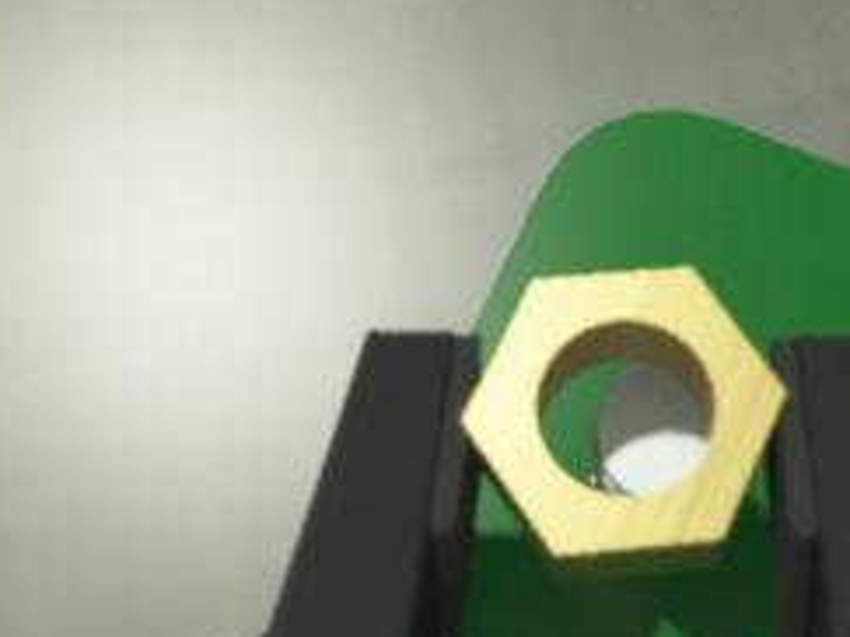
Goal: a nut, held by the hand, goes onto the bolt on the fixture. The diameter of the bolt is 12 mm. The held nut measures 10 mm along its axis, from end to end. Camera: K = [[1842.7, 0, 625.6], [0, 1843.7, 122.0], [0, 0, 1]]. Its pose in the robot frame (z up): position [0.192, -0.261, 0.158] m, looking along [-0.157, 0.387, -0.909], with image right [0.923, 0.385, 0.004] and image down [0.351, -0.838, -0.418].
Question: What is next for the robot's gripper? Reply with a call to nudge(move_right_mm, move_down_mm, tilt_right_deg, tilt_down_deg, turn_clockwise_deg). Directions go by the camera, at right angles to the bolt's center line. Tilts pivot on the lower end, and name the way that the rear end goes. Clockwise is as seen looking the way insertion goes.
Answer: nudge(3.4, -1.6, 0, 0, 0)
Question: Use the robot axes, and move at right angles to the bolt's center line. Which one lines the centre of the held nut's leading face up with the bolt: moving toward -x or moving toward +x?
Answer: +x
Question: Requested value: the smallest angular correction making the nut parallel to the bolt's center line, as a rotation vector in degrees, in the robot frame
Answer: [0, -1, 0]
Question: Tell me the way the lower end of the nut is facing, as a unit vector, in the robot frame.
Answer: [-0.01, 0.00, -1.00]
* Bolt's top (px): (669, 430)
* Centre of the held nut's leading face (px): (623, 444)
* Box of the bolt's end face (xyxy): [592, 357, 745, 507]
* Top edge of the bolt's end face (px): (668, 357)
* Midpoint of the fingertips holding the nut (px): (624, 394)
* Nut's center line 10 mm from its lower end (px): (625, 406)
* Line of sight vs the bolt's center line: 15°
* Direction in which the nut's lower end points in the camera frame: [-0.01, 0.41, 0.91]
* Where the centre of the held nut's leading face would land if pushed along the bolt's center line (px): (623, 452)
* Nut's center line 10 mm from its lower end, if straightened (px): (624, 406)
